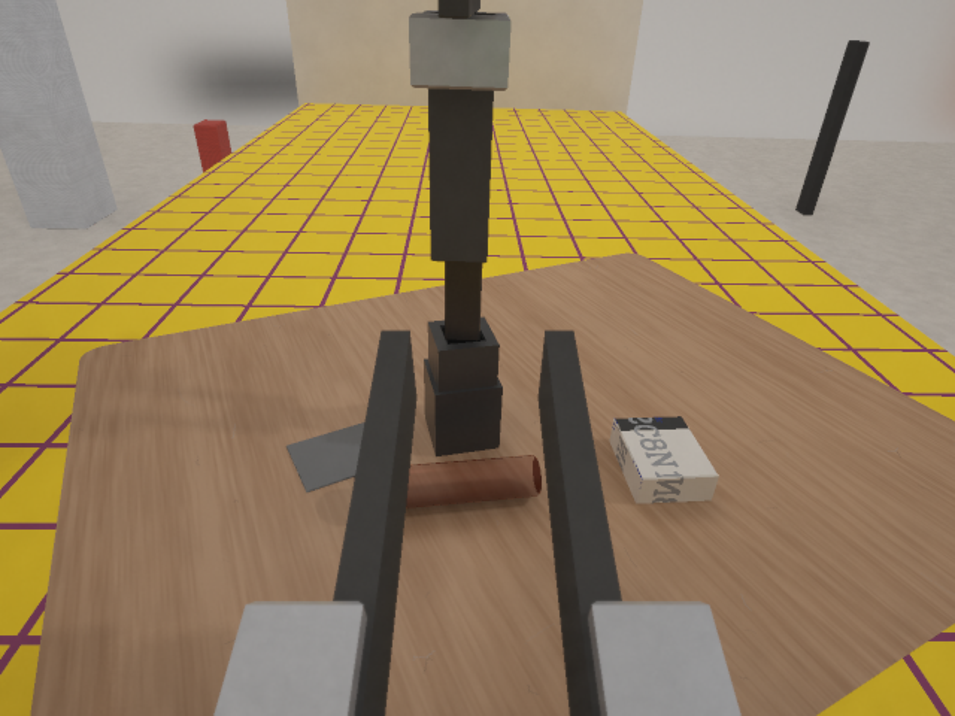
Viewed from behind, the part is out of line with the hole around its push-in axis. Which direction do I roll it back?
Counterclockwise
